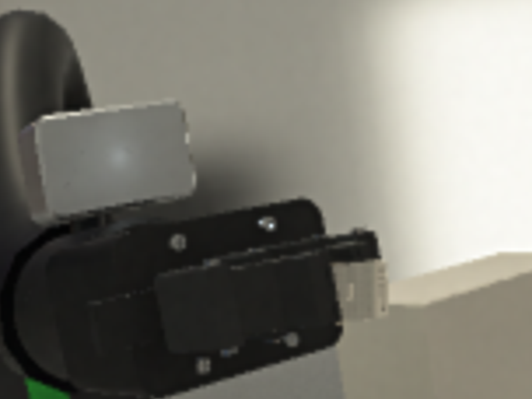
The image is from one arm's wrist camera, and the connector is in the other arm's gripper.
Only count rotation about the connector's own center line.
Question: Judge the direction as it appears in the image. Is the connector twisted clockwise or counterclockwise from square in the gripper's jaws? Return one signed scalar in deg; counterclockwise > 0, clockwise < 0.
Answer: -12
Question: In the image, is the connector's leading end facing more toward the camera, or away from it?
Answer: Toward
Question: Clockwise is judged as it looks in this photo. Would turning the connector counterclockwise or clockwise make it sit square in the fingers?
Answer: Counterclockwise
